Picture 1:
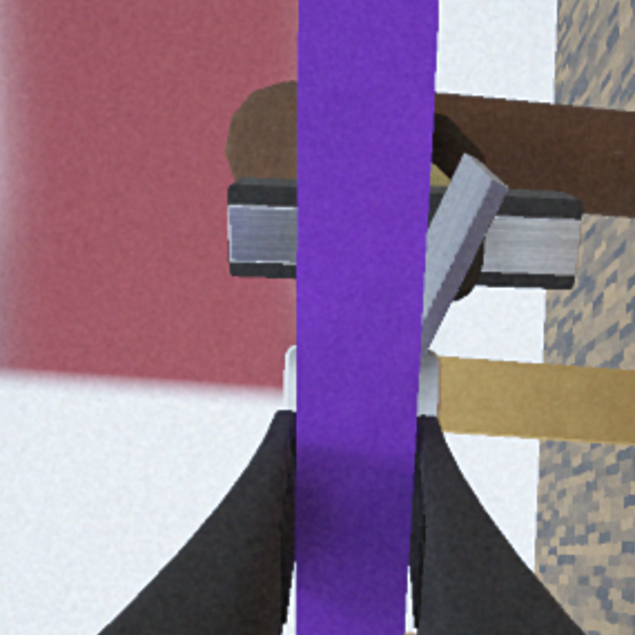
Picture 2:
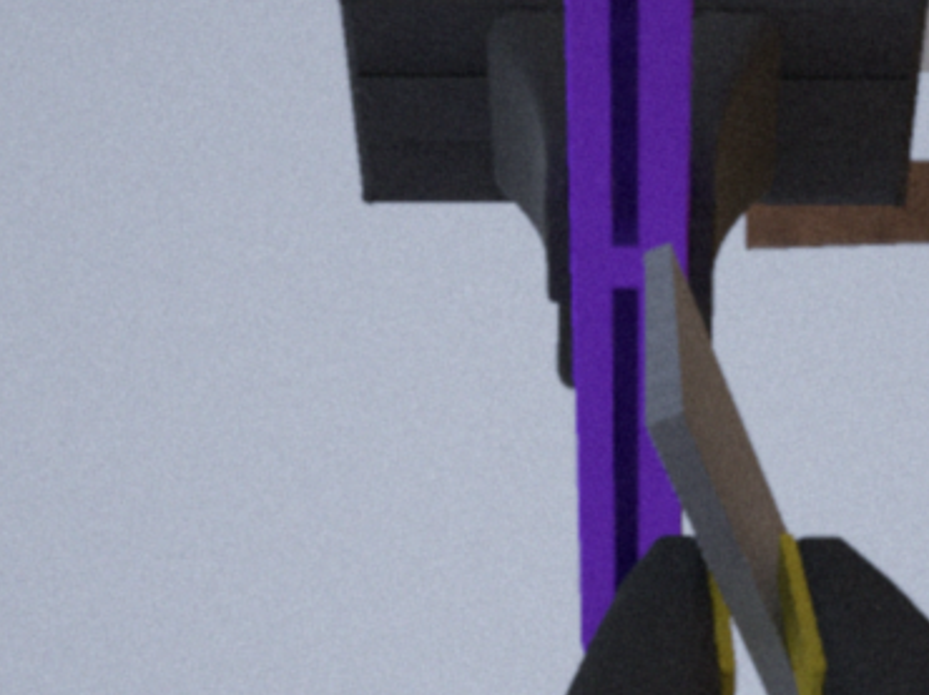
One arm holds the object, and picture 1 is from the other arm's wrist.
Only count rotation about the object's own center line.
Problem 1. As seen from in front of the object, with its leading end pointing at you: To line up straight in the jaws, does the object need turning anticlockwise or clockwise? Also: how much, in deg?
Anticlockwise, 23 deg
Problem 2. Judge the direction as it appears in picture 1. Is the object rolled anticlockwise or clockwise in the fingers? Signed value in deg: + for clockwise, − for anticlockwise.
+23
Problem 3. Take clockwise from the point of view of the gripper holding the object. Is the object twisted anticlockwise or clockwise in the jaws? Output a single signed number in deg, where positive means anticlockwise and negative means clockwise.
+23
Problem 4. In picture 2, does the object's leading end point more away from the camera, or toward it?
Away
